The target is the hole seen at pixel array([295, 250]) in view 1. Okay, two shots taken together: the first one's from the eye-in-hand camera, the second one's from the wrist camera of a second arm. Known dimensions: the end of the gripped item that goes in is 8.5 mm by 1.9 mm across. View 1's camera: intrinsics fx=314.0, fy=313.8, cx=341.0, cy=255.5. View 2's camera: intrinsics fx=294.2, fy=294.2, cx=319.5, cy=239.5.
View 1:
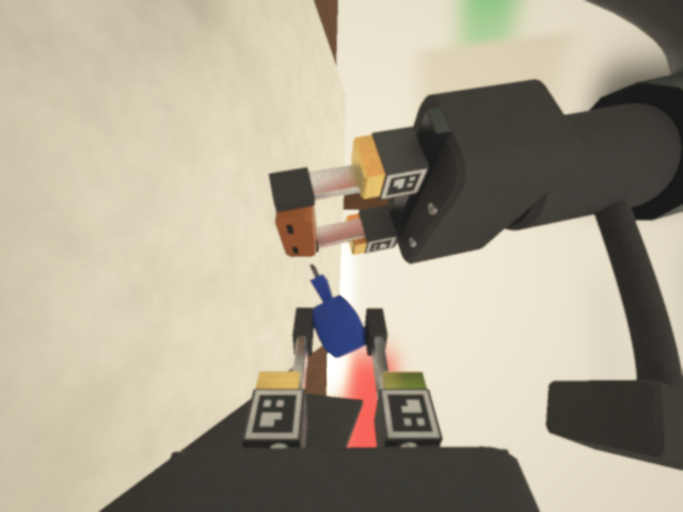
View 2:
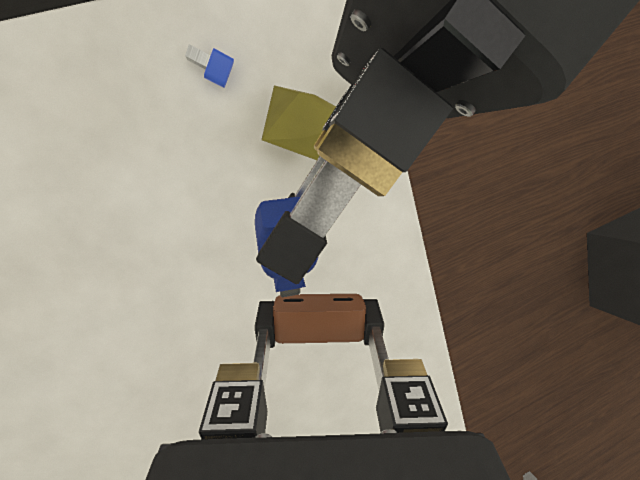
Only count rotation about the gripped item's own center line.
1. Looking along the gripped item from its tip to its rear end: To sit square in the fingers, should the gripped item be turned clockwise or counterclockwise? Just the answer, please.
Counterclockwise
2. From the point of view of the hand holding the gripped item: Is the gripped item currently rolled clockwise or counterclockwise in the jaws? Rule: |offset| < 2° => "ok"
Counterclockwise
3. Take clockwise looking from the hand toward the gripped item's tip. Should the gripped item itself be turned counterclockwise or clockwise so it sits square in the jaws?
Clockwise
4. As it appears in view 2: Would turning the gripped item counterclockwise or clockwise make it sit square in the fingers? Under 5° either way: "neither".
Clockwise
